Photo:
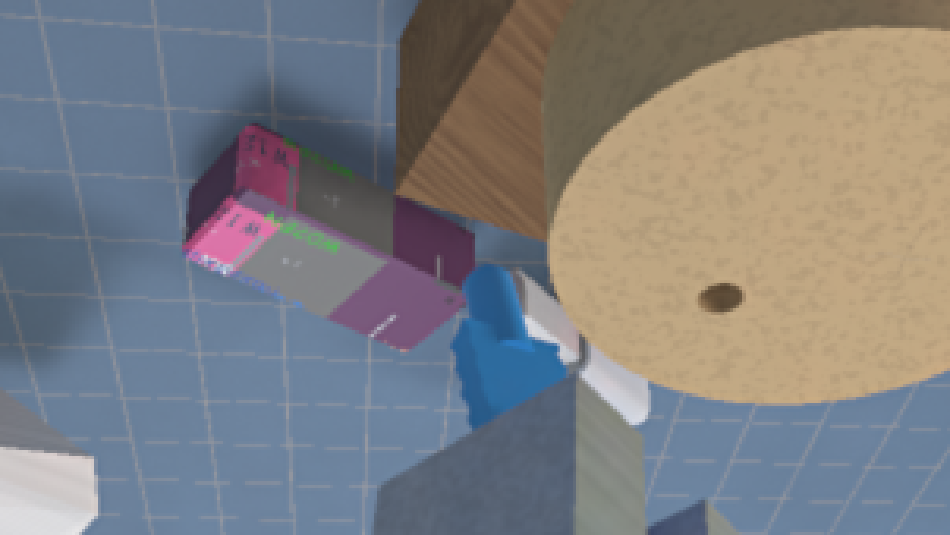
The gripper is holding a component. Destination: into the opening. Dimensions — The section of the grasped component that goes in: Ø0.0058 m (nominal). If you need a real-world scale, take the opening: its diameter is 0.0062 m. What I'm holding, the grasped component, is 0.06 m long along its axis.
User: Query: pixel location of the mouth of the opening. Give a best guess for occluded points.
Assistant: (720, 298)
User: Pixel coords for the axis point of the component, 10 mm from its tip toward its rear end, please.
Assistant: (502, 336)
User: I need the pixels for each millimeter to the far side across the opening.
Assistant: 4.8
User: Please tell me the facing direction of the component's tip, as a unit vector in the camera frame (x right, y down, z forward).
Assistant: [-0.22, -0.65, 0.72]
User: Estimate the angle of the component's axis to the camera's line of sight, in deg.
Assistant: 35
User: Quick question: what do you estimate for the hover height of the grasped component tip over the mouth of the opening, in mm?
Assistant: 11.3
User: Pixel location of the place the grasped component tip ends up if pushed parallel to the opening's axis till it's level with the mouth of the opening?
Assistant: (486, 209)
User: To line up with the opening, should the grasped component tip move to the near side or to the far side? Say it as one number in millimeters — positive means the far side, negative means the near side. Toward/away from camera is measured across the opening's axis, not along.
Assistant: 20.4
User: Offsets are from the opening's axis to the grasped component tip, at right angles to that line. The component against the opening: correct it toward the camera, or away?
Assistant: away
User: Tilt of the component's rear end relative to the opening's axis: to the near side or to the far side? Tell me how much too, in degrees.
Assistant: 17° to the near side
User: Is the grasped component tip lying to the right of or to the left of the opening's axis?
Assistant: left
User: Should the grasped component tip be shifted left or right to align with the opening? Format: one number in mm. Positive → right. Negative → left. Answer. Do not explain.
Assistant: 28.0
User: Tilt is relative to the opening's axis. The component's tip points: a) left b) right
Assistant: a
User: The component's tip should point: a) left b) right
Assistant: b
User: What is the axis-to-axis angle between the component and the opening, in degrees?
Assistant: 20
